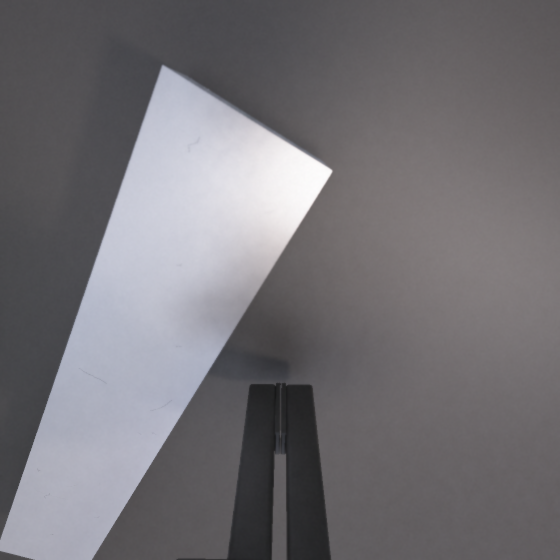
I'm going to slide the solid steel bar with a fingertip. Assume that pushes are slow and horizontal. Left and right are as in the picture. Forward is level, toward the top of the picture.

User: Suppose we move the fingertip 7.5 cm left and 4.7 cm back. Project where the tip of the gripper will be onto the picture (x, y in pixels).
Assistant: (113, 468)

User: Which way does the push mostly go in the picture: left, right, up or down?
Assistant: left

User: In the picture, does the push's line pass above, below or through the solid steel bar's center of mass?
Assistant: Below it

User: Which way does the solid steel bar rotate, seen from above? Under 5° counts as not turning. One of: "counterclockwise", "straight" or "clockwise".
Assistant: clockwise
